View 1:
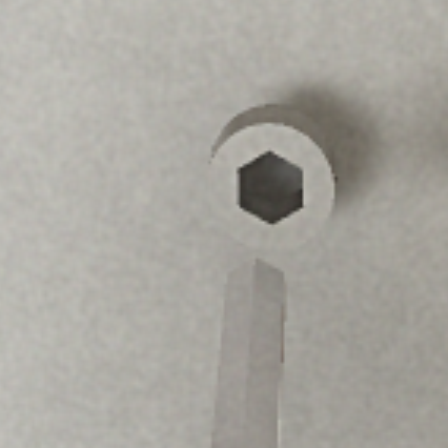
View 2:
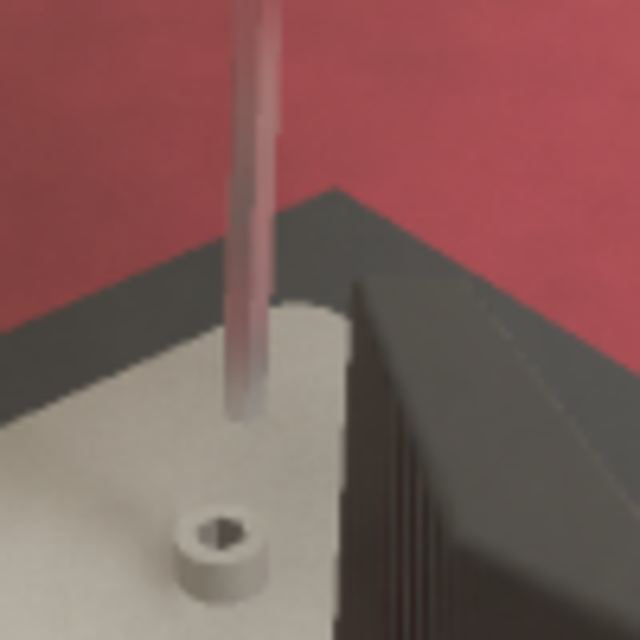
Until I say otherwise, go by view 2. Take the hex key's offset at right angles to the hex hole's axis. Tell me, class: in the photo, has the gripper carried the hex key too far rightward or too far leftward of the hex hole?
It has carried it too far rightward.
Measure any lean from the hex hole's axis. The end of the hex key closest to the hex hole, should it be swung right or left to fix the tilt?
It should be swung right.
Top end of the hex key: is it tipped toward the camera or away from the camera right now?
away
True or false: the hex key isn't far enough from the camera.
False
